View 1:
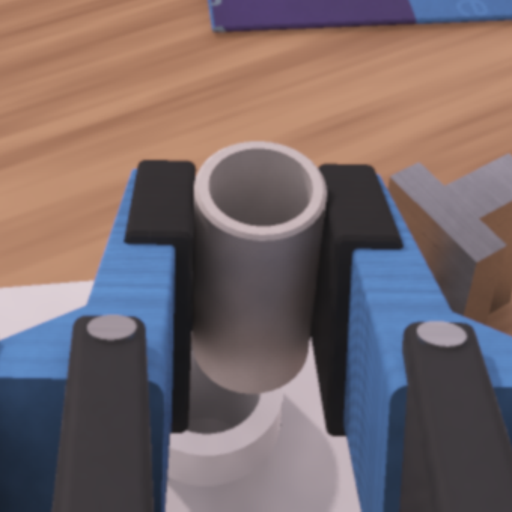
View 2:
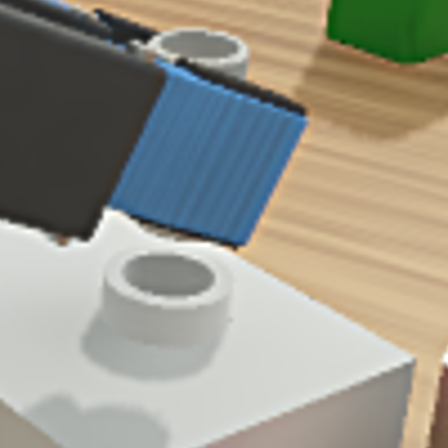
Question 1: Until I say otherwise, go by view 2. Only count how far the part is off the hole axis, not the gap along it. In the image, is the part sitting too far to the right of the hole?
Yes
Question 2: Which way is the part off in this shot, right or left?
It's off to the right.
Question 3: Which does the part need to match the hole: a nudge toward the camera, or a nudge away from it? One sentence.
It needs a nudge away from the camera.
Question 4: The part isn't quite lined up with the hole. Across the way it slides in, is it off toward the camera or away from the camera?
toward
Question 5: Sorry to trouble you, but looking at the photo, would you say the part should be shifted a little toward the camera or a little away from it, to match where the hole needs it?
away
